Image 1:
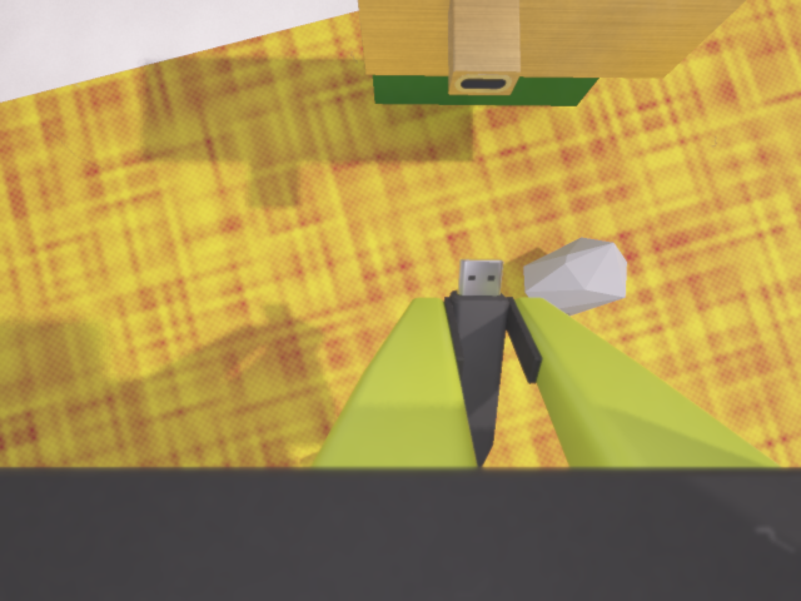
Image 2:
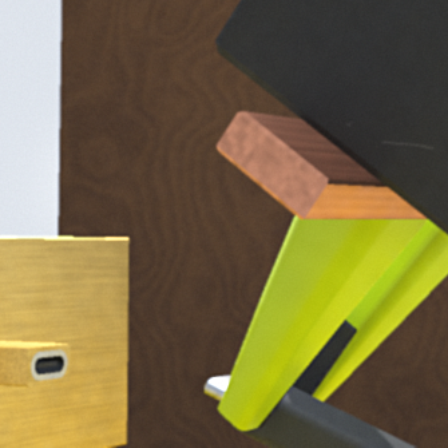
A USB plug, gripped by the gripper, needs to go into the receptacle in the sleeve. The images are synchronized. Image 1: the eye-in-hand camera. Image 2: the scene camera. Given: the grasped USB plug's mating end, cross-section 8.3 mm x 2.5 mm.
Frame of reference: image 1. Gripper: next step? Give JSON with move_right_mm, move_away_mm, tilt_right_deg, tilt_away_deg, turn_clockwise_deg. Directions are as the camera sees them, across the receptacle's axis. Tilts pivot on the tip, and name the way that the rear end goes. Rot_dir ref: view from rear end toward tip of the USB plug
{"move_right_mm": 0.8, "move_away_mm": -1.5, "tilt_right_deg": 6, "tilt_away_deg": -21, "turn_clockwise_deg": 1}
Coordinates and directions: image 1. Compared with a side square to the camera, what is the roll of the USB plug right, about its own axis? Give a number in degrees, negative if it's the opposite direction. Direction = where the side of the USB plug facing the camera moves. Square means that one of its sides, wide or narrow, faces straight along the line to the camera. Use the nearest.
+13
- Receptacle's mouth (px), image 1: [483, 83]
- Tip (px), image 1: [481, 259]
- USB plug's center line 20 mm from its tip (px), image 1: [473, 356]
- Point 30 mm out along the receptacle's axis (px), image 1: [485, 239]
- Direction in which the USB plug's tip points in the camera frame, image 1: [0.01, -0.95, -0.30]
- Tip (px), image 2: [217, 383]
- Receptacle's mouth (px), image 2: [49, 364]
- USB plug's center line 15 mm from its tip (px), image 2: [294, 422]
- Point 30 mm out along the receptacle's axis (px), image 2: [200, 372]
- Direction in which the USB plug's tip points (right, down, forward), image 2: [-0.82, -0.33, 0.46]
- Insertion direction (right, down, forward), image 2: [-0.89, 0.03, 0.46]
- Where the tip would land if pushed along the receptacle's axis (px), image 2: [47, 374]
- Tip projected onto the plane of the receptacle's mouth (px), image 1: [479, 89]
